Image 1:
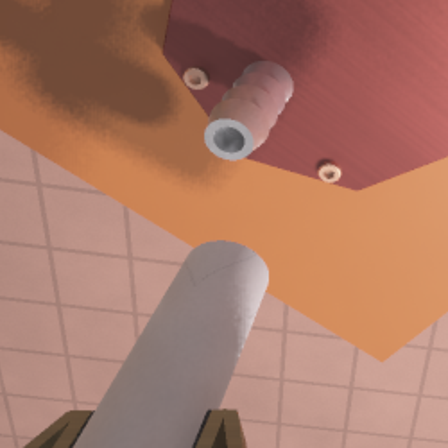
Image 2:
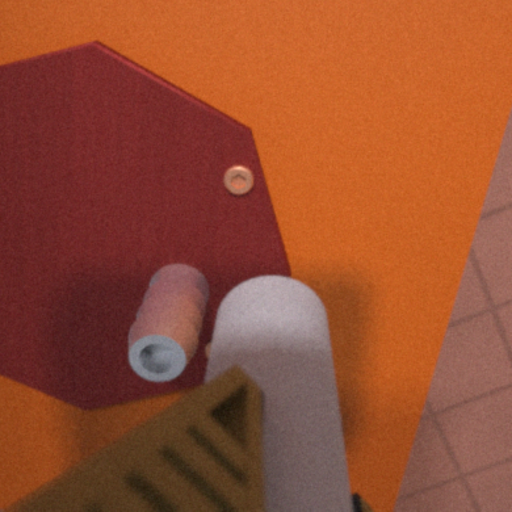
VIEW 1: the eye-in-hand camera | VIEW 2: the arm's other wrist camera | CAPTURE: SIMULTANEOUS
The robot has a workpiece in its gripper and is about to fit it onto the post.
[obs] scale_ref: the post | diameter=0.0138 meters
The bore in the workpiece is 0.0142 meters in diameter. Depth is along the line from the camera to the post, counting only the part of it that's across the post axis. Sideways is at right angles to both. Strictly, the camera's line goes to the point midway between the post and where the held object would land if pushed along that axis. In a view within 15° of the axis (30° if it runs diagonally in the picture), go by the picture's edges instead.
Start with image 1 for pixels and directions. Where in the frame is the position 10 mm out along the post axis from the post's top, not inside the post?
(209, 169)

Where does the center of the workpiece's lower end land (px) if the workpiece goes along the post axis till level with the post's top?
(245, 234)

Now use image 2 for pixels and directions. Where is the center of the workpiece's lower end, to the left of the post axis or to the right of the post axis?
Right

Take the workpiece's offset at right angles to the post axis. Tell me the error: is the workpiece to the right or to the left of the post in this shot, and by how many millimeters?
To the right, 18.6 millimeters

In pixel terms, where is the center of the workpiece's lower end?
(272, 323)

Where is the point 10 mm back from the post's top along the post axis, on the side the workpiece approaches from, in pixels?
(145, 394)

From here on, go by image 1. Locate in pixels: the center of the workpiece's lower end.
(227, 271)

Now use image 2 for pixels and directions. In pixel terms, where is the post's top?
(157, 358)

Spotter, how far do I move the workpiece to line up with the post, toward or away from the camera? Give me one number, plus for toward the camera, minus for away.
-19.1 mm

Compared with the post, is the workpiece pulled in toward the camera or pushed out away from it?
Pulled in

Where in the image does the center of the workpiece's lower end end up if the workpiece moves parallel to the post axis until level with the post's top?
(273, 289)

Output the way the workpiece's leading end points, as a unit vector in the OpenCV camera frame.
[-0.03, -0.37, 0.93]

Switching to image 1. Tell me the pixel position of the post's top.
(229, 139)

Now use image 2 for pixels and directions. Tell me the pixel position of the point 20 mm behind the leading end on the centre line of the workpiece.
(269, 410)
